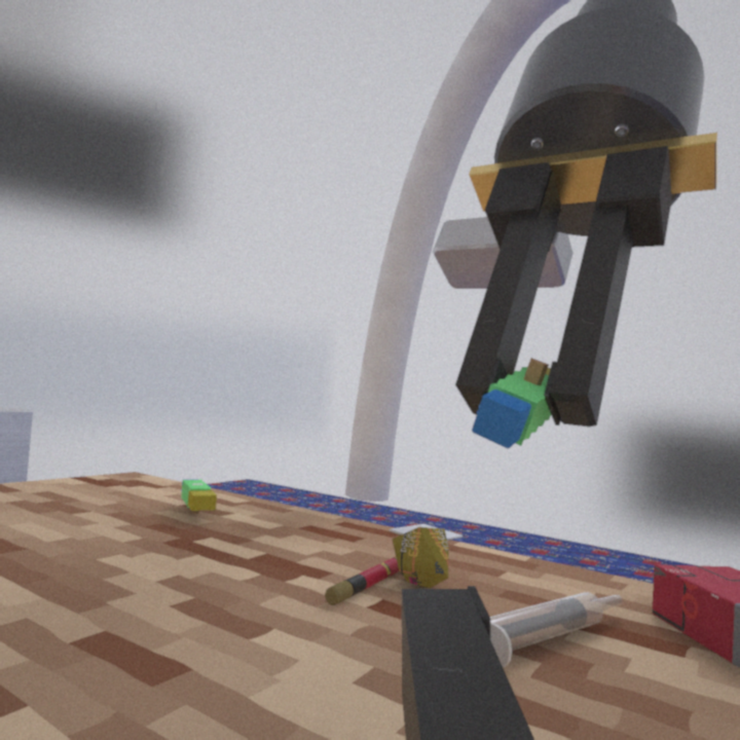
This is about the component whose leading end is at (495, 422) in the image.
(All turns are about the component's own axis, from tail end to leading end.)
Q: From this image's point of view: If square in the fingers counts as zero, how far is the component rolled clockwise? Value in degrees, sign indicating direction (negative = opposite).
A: 19
